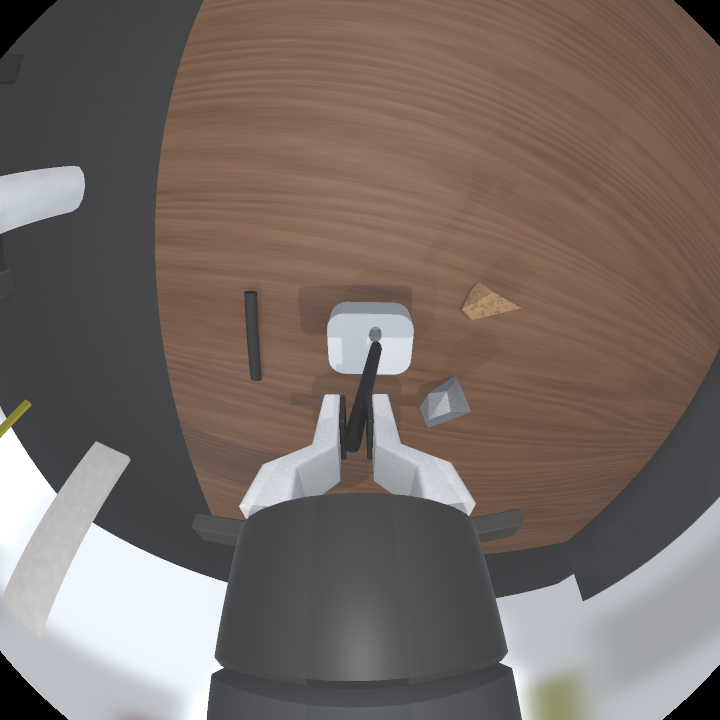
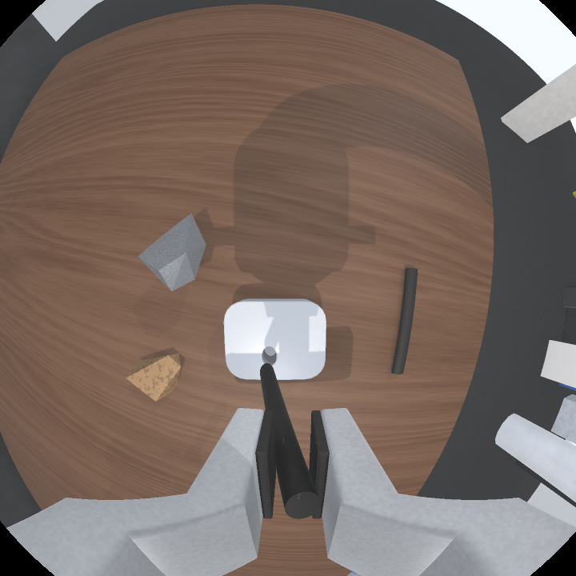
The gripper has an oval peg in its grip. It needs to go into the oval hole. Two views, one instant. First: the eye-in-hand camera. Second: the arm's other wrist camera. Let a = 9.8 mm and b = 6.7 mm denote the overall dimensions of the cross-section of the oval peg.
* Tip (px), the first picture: [376, 348]
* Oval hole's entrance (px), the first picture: [375, 334]
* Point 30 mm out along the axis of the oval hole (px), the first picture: [375, 358]
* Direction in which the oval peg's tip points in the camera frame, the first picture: [0.15, -0.49, 0.86]
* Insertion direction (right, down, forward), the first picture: [0.02, -0.49, 0.87]
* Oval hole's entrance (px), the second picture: [269, 356]
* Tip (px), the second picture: [267, 372]
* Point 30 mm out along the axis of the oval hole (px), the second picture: [266, 377]
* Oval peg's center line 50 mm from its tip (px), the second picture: [282, 436]
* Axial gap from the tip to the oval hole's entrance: 21 mm
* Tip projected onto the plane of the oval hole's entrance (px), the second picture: [269, 358]
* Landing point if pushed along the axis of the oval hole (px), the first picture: [375, 333]

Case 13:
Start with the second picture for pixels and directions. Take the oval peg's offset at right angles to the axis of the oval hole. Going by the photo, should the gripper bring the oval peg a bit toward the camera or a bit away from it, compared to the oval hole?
A bit toward the camera, 1 mm.

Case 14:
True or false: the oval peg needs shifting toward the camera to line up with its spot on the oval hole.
True

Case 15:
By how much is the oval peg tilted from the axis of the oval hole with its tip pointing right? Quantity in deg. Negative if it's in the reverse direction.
-8

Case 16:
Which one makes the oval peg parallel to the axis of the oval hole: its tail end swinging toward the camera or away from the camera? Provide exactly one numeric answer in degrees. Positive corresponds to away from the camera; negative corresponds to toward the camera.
+1
